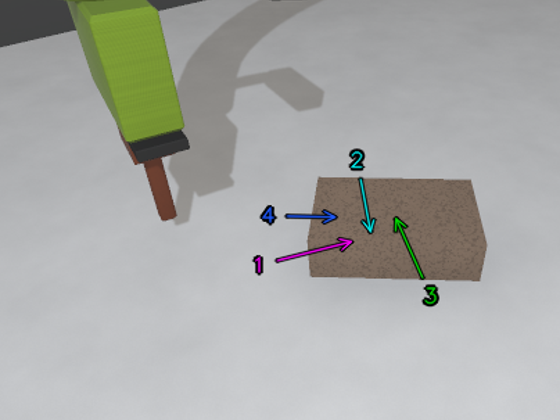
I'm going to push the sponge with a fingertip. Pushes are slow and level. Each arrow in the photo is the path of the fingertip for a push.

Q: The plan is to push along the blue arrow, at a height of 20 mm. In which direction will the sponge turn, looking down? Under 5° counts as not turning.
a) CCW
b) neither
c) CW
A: b
